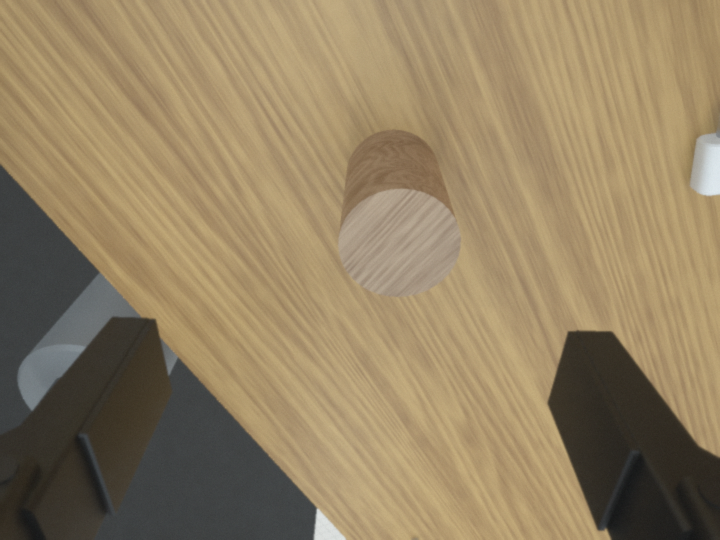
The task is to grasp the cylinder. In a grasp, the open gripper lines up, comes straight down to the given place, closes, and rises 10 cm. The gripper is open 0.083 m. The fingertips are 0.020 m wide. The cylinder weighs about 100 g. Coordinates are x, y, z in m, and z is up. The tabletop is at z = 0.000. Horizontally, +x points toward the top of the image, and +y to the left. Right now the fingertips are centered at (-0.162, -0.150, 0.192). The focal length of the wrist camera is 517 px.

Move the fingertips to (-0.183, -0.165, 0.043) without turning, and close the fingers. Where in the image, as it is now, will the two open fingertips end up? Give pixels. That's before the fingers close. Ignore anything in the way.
(311, 186) and (484, 190)

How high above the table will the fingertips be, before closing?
0.043 m

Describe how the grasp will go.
It's held firmly, and lifts cleanly.

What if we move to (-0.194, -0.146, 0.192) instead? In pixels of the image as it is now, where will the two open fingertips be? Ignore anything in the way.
(175, 458) and (514, 468)

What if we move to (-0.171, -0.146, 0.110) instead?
(237, 224) and (470, 230)

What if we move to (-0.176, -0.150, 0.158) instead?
(215, 317) and (509, 325)
